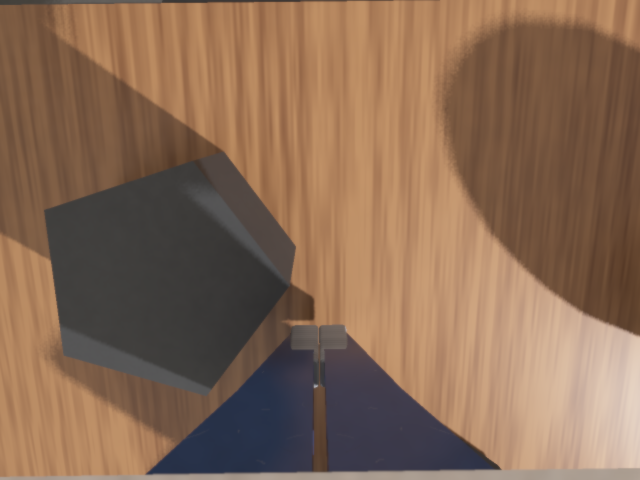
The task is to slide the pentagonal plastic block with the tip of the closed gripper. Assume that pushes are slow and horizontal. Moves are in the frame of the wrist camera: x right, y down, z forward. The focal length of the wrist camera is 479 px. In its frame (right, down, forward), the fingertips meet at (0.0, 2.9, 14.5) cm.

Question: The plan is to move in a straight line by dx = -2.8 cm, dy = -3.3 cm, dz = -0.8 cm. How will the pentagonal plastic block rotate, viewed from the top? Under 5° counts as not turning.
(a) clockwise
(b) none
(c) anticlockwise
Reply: c

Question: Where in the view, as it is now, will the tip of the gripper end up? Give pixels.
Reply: (220, 228)

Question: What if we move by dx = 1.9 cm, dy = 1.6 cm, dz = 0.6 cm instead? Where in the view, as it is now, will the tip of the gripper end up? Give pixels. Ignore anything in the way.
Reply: (380, 383)

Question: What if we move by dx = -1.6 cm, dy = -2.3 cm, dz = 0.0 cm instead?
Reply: (265, 259)

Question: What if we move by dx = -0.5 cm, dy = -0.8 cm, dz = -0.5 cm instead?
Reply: (302, 313)

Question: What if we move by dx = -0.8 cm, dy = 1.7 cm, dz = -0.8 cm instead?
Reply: (289, 403)
